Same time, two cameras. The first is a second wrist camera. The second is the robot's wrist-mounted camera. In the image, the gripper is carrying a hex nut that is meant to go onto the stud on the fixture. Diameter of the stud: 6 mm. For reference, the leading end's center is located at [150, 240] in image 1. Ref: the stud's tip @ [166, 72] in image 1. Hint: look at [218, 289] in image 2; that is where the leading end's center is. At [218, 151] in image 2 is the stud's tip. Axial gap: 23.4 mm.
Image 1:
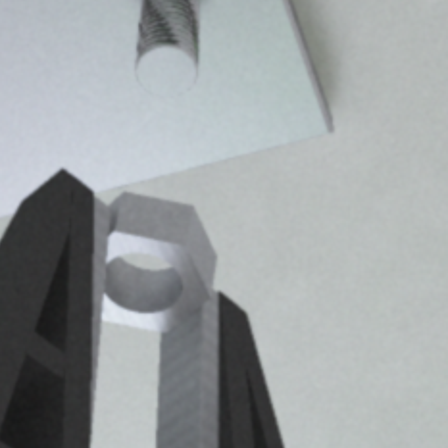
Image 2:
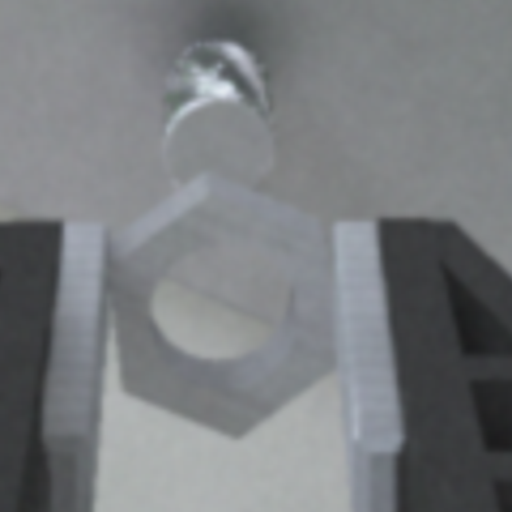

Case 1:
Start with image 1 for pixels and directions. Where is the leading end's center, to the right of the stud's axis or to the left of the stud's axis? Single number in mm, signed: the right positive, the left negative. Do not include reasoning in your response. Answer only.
-1

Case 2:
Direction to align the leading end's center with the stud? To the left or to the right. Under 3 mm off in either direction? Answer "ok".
ok

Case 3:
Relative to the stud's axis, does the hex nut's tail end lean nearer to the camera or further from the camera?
Further

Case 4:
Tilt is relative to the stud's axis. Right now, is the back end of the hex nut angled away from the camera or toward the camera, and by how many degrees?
Away from the camera, 3 degrees

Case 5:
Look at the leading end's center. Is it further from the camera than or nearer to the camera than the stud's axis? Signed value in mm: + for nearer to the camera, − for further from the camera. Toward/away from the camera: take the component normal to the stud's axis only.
-1

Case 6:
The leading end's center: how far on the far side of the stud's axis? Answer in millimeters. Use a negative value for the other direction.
1

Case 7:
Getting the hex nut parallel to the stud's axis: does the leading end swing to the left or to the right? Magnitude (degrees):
5° left

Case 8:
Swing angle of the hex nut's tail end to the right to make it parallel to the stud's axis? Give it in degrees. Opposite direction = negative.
5
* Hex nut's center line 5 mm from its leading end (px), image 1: [141, 282]
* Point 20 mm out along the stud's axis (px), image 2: [219, 281]
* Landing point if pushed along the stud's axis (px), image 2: [218, 136]
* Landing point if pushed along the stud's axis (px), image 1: [160, 77]
